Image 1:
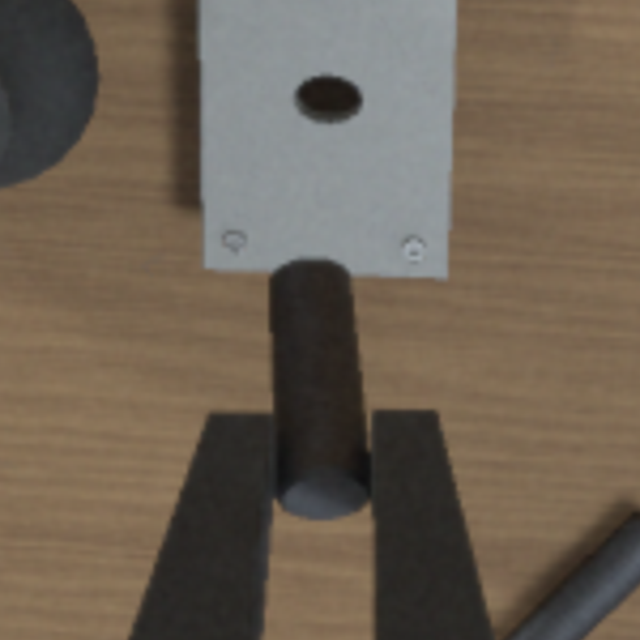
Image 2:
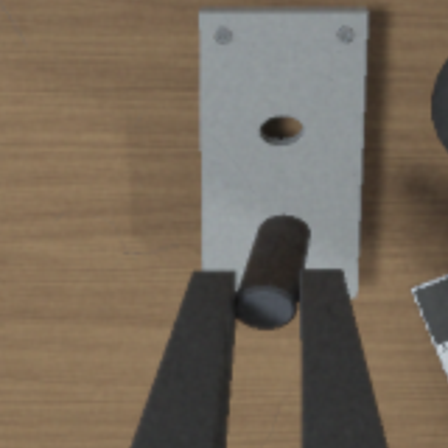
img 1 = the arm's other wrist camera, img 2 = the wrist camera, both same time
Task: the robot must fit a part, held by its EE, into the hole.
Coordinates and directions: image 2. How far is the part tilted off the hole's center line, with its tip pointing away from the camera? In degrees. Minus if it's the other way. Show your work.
Tip at [284, 232]
30 mm back along its center line: [269, 289]
If it were straight, that would be at [292, 318]
The difference has a component of 29.5 px toward the camera
At about 5.13 px/mm, that's 29.5 / 5.13 = 5.8 mm
Its rear end leans asin(5.8 / 30) = 11° that way, so its tip points away from the camera
So: 11

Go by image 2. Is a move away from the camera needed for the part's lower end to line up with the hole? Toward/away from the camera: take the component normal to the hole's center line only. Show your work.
Image 2: tip at [284, 232], hole at [281, 131]
Image 1: tip at [309, 278], hole at [327, 99]
Let g be the gap along the axis, d the offset away from image 2's camera, and s the offset to the right in image 2
s ≈ -1.9 mm
In image 2 it looks 19.6 mm out along the axis: 0.4 g + 0.91 d + 0.01 s = 19.6
In image 1 it looks 22.5 mm out along the axis: 0.35 g - 0.89 d + 0.29 s = 22.5
Solving: g = 57.0 mm, d = -3.5 mm
So: Yes

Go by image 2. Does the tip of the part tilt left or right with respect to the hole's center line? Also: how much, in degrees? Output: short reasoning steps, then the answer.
Tip at [284, 232]
30 mm back along its center line: [269, 289]
If it were straight, that would be at [292, 318]
The difference has a component of 19.7 px left
At about 5.91 px/mm, that's 19.7 / 5.91 = 3.3 mm
Its rear end leans asin(3.3 / 30) = 6° that way, so its tip points right
So: Right, 6°
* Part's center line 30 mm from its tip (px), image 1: [321, 441]
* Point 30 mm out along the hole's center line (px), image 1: [310, 173]
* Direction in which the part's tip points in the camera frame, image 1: [-0.08, -0.48, 0.87]
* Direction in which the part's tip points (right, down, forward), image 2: [0.06, -0.14, 0.99]
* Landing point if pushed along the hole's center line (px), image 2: [273, 119]
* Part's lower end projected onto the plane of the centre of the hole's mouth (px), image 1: [341, 119]

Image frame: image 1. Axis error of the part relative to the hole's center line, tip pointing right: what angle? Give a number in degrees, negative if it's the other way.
-9

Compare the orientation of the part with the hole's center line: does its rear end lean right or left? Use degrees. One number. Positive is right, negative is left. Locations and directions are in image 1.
9
